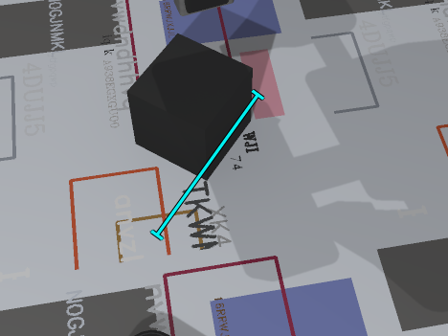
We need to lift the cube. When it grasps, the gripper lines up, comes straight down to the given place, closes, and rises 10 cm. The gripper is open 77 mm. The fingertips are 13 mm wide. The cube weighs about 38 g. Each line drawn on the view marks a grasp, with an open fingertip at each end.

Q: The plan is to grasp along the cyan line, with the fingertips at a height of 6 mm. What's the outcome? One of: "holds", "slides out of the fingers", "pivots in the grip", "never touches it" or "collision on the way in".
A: holds
